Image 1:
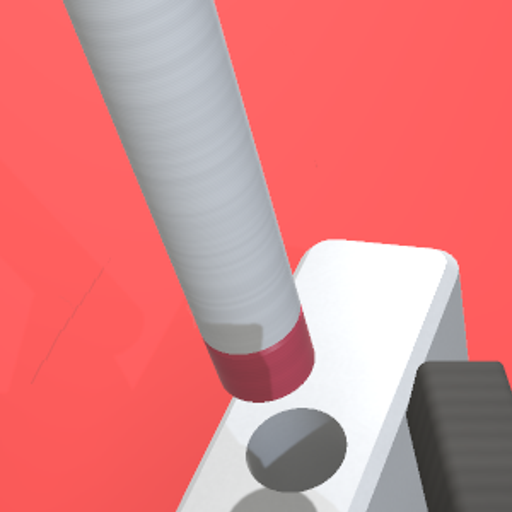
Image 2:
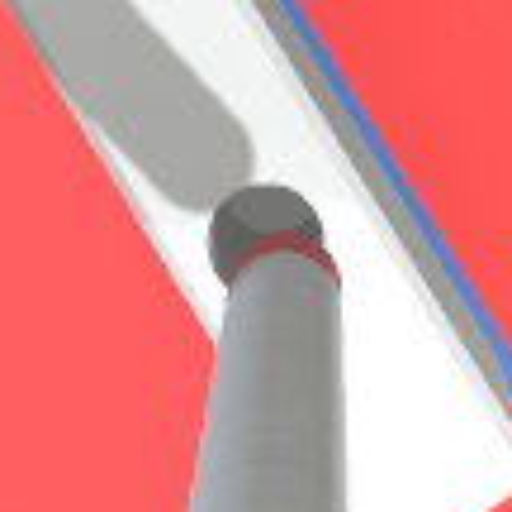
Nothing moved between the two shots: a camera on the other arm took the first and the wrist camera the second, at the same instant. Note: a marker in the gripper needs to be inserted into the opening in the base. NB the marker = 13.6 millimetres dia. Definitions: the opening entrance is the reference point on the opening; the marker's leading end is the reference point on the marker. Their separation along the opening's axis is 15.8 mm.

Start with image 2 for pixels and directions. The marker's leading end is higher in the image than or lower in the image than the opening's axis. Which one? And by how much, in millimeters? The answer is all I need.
Lower, 1.2 mm
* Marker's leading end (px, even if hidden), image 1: (267, 367)
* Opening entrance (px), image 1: (295, 449)
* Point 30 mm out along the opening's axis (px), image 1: (248, 314)
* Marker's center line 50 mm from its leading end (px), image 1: (158, 56)
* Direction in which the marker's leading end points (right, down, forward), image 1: [0.29, 0.59, 0.75]
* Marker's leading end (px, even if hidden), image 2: (285, 284)
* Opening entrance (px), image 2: (265, 242)
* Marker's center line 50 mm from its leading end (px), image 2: (275, 425)
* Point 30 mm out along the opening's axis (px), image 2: (258, 307)
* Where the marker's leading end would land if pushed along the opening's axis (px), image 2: (287, 251)
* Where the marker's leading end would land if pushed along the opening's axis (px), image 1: (290, 433)

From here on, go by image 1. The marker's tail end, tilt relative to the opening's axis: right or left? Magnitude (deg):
0°
